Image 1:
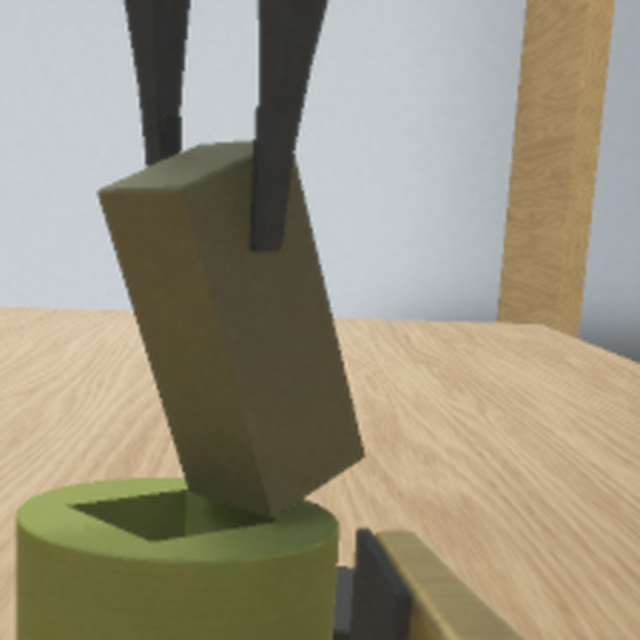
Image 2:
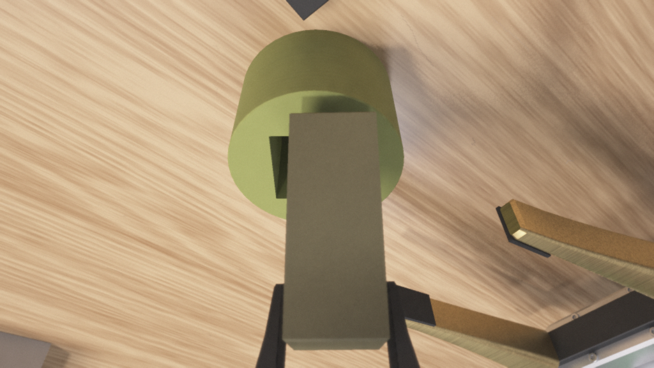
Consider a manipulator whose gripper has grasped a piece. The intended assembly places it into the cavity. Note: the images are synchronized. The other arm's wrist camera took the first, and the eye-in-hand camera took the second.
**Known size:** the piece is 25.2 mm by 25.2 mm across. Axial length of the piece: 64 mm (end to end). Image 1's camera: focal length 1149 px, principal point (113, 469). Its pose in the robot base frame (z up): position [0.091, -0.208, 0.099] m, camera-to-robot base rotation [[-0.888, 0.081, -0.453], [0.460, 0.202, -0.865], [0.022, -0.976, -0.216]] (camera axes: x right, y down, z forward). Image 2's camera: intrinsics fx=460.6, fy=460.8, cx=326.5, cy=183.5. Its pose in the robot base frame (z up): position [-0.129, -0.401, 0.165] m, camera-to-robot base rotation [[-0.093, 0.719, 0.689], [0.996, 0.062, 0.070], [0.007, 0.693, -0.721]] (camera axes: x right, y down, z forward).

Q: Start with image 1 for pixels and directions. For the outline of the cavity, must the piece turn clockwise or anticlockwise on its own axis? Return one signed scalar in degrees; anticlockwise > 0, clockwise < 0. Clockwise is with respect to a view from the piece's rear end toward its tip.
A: -1

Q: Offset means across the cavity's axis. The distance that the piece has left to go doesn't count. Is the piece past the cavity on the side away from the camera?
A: Yes

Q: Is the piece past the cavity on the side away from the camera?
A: Yes

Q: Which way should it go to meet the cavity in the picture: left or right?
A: Left

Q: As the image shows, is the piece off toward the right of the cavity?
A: Yes

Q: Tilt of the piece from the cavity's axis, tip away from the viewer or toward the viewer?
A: away

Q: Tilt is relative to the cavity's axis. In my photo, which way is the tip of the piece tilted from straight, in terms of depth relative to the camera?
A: Away from the camera
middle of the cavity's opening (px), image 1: (170, 513)
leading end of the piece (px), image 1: (275, 476)
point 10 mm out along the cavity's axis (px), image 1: (172, 463)
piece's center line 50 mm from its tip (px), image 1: (211, 237)
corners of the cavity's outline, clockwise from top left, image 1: (65, 505), (186, 489), (280, 521), (151, 542)
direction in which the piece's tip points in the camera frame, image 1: [0.29, 0.87, 0.40]
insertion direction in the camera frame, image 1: [-0.02, 0.98, 0.22]
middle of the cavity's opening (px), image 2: (314, 169)
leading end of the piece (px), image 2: (333, 133)
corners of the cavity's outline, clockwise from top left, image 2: (268, 136), (358, 135), (354, 197), (276, 198)
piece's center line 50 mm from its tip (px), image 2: (335, 293)
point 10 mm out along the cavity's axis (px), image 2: (314, 188)
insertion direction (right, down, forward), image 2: [-0.01, -0.69, 0.72]
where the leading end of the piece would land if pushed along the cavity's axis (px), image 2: (332, 121)
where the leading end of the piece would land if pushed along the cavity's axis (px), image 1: (274, 508)
